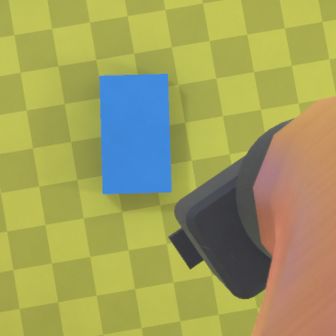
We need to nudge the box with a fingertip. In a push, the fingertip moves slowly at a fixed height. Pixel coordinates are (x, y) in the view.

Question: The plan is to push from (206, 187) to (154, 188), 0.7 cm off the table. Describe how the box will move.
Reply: It slides, and turns clockwise by about 20° (seen from above).
